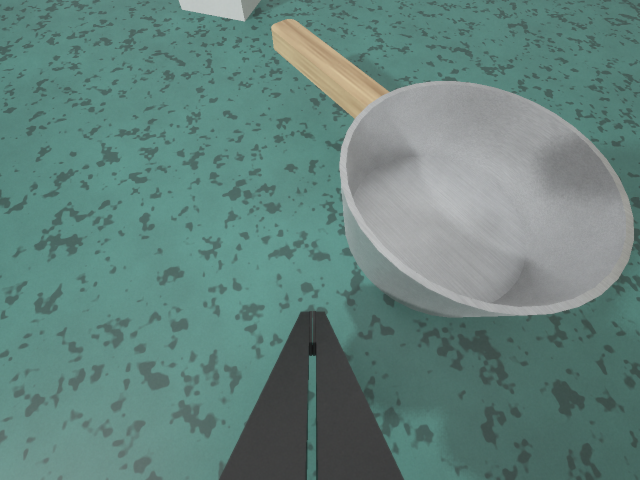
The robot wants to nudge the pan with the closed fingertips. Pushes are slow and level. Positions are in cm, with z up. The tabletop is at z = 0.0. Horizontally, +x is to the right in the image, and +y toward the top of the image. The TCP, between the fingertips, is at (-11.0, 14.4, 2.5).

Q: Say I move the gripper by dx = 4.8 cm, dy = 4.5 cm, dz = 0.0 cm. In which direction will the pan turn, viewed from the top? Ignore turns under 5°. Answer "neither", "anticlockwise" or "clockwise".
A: neither
